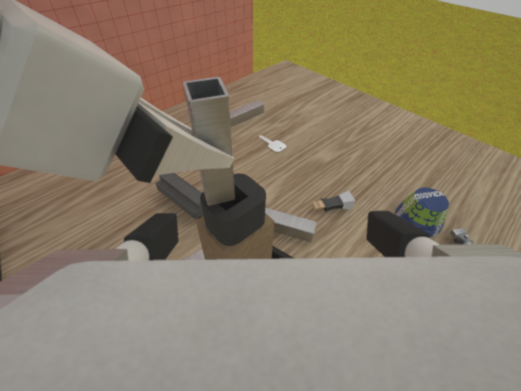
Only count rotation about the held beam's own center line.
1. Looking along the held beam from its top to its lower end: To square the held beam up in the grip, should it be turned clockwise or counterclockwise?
counterclockwise
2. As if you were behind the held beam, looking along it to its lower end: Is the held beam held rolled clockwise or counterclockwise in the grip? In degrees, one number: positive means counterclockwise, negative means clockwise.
-22.0
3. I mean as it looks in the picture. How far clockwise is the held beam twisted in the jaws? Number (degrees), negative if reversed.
22.0
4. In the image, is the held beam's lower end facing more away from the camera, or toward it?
away
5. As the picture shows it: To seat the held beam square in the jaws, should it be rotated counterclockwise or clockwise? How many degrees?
22.0 degrees counterclockwise
